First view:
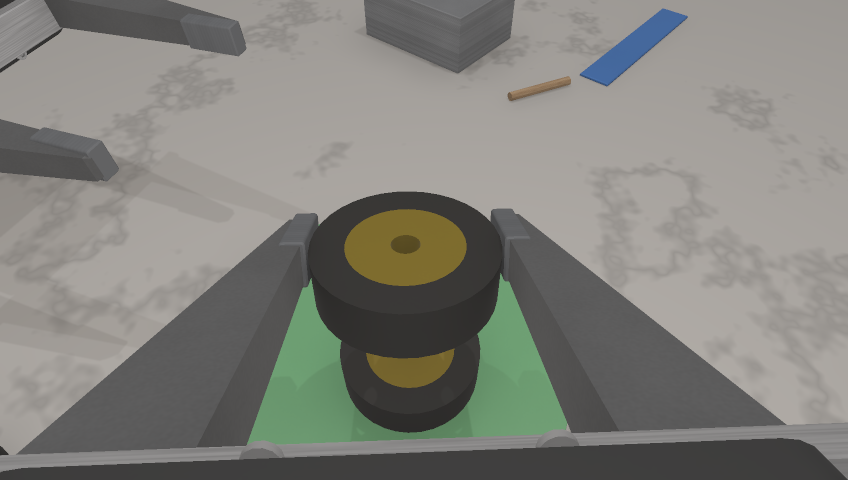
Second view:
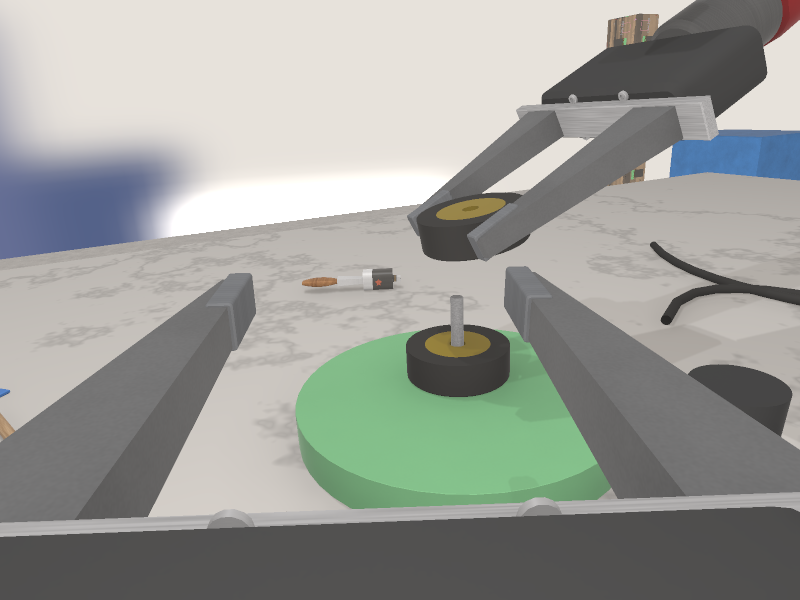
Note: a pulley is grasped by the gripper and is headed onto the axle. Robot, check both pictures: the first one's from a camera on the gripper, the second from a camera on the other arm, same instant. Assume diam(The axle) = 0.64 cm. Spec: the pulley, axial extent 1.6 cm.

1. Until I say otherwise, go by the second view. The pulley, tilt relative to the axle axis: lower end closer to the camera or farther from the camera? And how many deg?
farther, 4°
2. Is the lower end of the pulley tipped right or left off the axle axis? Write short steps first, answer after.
Lower end at [476, 241]
10 mm back along its center line: [472, 221]
If it were straight, that would be at [475, 220]
The difference has a component of 3.3 px left
At about 2.14 px/mm, that's 3.3 / 2.14 = 1.5 mm
Its rear end leans asin(1.5 / 10) = 9° that way, so its lower end points right
=> right
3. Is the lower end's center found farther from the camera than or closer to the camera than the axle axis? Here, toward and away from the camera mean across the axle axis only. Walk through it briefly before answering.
The second view: lower end at [476, 241], axle at [456, 296]
The first view: lower end at [406, 289], axle at [408, 308]
Let g be the gap along the axis, d the offset away from the second view's camera, and s the offset to the right in the second view
s ≈ 9.6 mm
In the second view it looks 26.0 mm out along the axis: 0.95 g + 0.33 d - 0.01 s = 26.0
In the first view it looks -0.2 mm across the axis (right is positive): 0.85 d - 0.53 s = -0.2
Solving: g = 25.5 mm, d = 5.8 mm
=> farther
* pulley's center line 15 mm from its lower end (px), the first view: [405, 248]
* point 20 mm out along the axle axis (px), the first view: [406, 271]
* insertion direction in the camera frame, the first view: [0.00, 0.67, 0.74]
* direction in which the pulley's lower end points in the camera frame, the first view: [0.00, 0.79, 0.62]
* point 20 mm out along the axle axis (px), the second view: [455, 256]
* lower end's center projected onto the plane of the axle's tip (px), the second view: [476, 292]
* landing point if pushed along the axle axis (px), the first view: [408, 337]
